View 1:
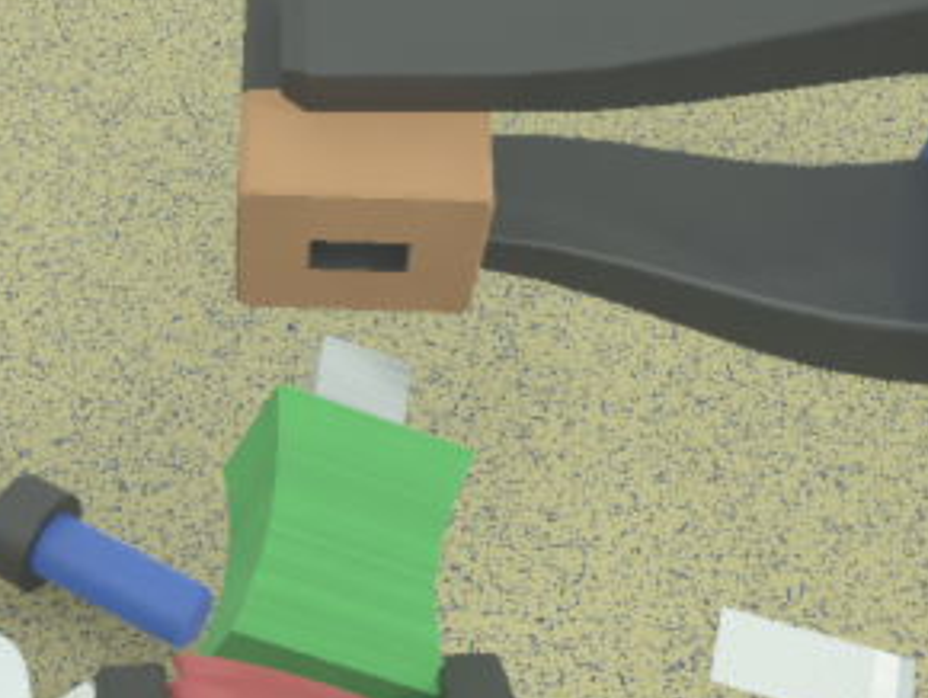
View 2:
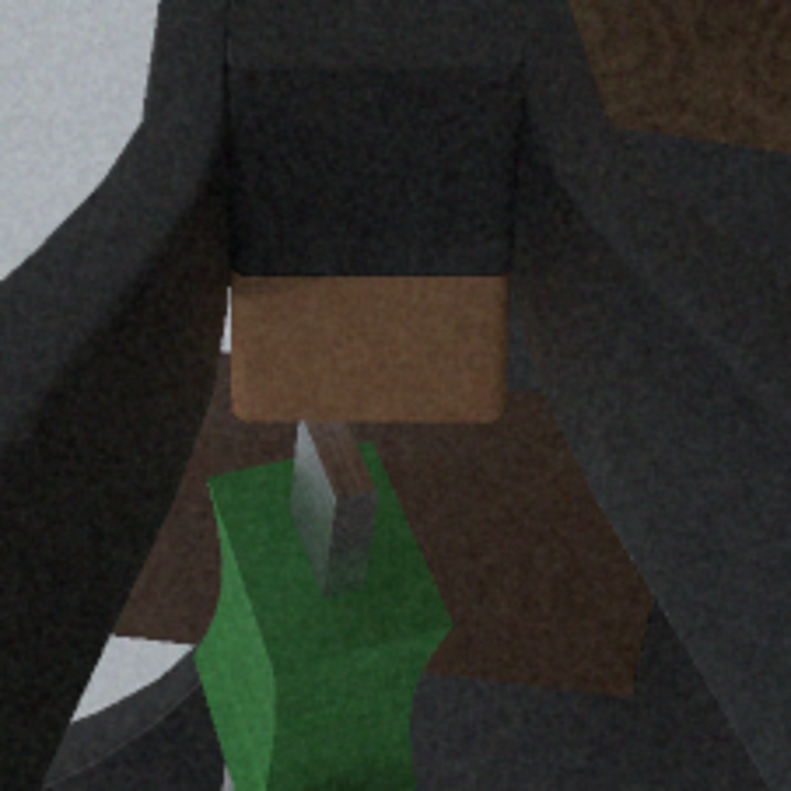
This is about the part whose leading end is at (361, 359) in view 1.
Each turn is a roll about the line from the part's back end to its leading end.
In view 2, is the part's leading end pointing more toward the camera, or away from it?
toward

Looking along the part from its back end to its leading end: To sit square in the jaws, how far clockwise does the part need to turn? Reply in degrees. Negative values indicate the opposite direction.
-20

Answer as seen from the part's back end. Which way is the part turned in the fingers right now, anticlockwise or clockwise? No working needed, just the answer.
clockwise

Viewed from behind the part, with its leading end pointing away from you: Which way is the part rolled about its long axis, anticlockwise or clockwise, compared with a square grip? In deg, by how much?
clockwise, 20°
